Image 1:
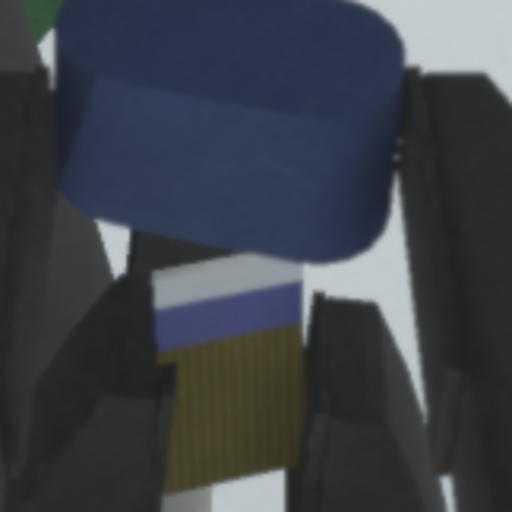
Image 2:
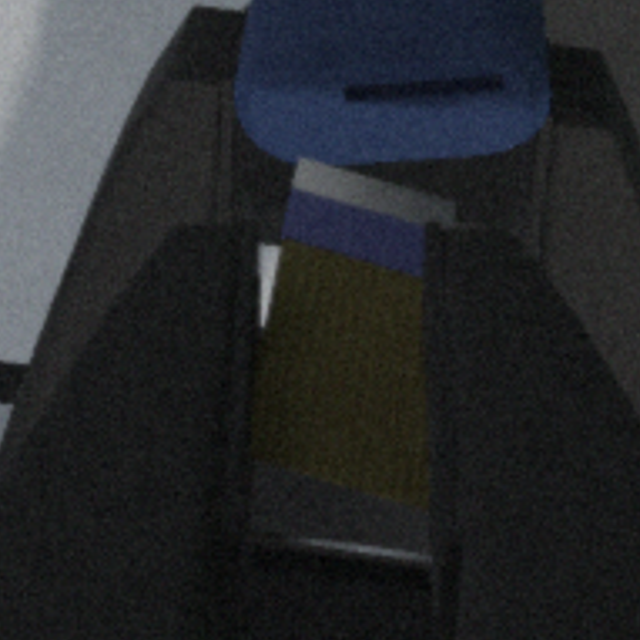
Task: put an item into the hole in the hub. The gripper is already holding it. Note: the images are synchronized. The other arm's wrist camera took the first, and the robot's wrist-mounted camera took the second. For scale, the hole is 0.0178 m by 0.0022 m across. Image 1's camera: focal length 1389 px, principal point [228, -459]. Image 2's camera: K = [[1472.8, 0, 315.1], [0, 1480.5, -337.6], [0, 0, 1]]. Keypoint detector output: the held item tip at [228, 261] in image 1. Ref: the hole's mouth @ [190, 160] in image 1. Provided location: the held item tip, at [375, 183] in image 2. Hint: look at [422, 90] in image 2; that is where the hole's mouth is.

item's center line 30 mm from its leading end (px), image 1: [234, 464]
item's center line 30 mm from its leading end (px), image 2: [336, 457]
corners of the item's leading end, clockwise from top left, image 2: [299, 156], [454, 202], [451, 209], [296, 164]
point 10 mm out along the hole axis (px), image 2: [420, 160]
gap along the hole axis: 11.9 mm
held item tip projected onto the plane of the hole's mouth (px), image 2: [380, 99]
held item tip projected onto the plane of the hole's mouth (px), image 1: [232, 175]
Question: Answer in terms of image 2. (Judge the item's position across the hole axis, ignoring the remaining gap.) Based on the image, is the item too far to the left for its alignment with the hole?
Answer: Yes
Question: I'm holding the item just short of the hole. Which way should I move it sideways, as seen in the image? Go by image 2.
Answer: Right.
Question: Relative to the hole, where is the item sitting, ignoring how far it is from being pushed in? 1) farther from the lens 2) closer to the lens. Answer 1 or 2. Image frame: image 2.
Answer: 1
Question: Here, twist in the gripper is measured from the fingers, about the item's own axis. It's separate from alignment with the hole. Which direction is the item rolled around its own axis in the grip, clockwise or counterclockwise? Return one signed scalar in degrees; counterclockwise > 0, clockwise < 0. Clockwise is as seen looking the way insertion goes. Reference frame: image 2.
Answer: -14
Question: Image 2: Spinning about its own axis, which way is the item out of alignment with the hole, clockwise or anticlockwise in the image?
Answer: It's out clockwise.
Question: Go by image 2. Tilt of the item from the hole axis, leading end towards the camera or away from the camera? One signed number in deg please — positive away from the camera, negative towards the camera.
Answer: -1
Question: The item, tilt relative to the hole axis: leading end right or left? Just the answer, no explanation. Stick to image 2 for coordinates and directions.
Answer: right
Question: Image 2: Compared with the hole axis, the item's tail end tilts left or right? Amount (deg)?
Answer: left, 4 degrees
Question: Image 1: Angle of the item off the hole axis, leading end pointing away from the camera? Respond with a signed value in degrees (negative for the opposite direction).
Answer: 1
